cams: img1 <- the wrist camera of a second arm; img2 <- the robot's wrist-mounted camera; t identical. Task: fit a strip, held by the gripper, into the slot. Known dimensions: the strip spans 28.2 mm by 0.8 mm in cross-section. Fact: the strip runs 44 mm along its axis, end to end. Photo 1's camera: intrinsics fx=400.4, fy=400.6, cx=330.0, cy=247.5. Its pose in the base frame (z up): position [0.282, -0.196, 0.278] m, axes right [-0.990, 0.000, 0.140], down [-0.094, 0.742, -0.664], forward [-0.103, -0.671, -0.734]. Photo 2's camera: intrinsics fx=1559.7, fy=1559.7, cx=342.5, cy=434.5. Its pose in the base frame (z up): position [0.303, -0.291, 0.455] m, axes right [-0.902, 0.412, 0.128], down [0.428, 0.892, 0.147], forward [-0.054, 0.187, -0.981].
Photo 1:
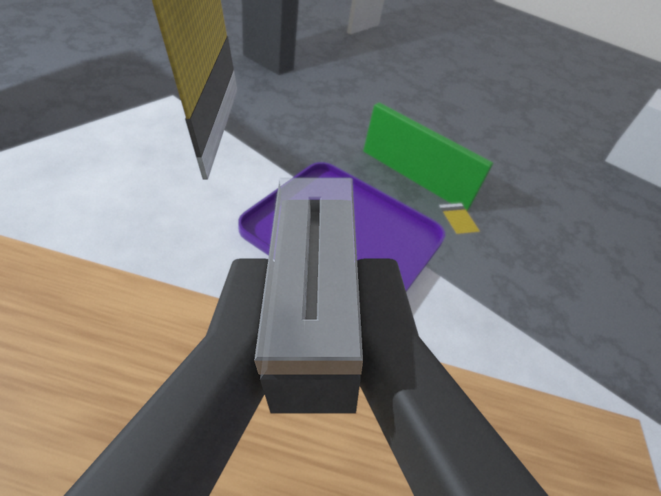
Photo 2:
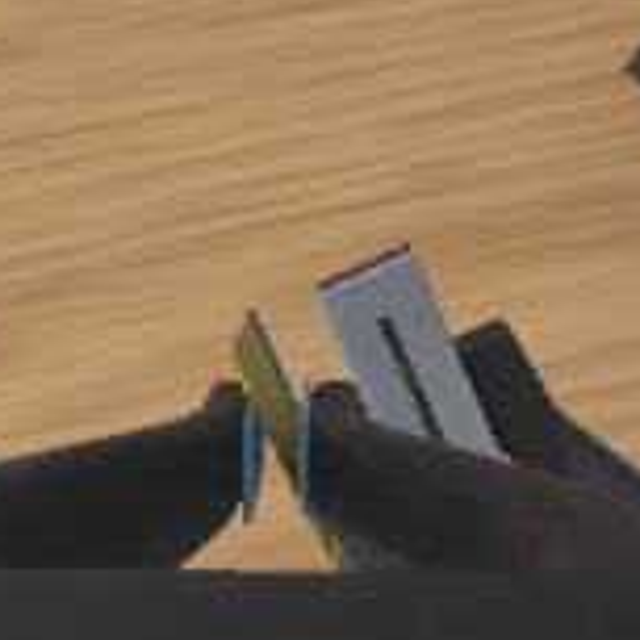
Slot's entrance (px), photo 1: (312, 250)
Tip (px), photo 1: (222, 128)
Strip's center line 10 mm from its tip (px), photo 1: (209, 70)
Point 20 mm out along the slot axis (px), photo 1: (308, 159)
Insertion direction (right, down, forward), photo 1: [0.00, 0.67, 0.74]
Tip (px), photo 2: (294, 396)
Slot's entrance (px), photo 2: (423, 406)
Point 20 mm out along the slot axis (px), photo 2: (430, 433)
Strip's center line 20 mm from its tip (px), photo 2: (289, 424)
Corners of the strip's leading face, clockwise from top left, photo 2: (250, 309), (255, 306), (336, 481), (331, 483)
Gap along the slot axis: 17.7 mm
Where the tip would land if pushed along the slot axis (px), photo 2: (297, 375)
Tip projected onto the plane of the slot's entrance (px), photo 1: (239, 205)
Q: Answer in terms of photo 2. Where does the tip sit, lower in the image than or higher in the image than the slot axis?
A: Higher
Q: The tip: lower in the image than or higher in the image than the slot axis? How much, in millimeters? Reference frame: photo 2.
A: 4.9 mm higher
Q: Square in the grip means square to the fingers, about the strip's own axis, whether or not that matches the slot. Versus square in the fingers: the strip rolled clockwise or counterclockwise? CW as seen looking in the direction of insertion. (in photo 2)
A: Counterclockwise
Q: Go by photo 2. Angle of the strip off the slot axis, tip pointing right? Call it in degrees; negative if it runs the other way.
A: 0
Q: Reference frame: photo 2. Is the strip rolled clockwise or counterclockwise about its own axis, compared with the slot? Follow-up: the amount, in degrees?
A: 0°
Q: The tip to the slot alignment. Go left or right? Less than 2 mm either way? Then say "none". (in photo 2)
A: Right
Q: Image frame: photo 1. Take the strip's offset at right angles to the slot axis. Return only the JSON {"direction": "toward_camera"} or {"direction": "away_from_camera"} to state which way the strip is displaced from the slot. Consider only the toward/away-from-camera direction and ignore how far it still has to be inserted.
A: {"direction": "away_from_camera"}
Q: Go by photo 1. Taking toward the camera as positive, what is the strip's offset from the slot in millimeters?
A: -15.1 mm
